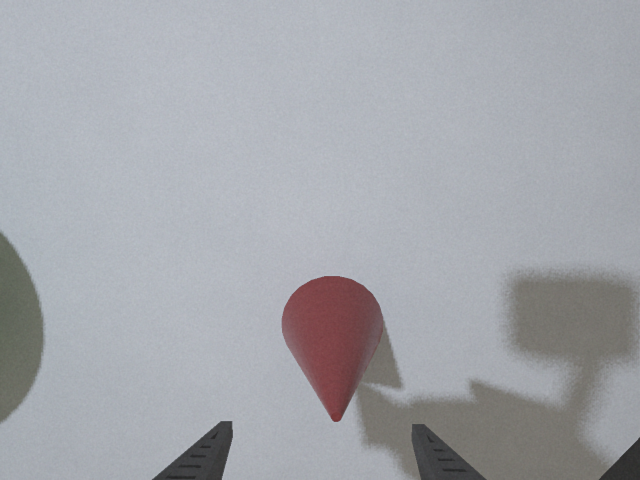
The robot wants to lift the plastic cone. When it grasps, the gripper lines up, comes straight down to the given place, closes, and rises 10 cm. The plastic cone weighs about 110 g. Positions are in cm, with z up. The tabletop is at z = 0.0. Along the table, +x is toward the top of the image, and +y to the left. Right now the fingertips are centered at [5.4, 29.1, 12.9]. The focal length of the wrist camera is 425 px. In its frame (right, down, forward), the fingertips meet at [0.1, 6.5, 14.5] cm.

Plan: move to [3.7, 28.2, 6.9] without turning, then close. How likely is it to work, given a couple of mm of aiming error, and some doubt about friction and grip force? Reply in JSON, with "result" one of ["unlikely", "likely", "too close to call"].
{"result": "likely"}

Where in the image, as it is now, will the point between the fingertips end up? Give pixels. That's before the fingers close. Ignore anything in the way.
[339, 381]
